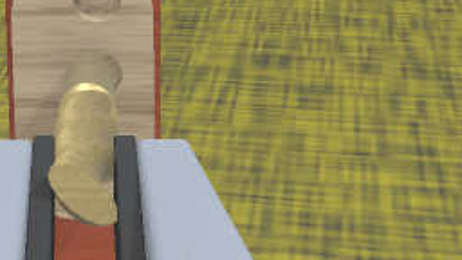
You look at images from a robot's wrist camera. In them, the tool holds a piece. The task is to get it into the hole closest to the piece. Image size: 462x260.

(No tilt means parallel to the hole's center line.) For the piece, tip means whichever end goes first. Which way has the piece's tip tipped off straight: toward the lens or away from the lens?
Away from the lens, by 16°.

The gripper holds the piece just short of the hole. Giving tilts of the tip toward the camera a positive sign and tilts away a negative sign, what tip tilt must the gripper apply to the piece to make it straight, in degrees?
+16°

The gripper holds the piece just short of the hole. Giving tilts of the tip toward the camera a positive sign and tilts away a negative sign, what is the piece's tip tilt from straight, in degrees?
-16°

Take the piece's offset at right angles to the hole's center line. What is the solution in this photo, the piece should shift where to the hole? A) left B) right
B
